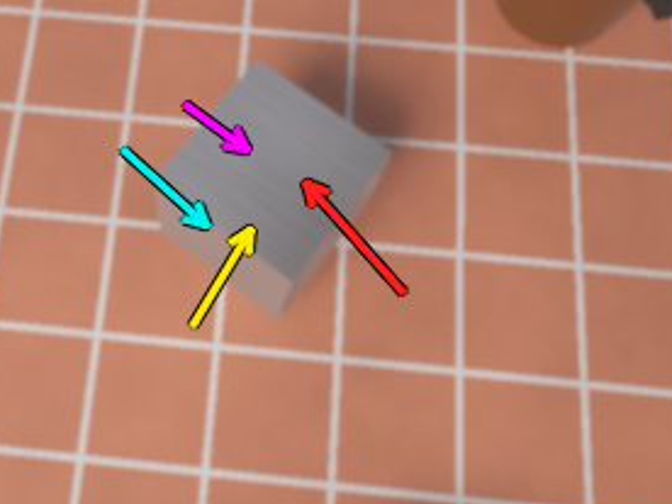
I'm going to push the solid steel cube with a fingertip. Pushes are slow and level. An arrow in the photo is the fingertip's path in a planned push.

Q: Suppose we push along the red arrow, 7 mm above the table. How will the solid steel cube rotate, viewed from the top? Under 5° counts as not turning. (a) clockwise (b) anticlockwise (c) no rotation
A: b
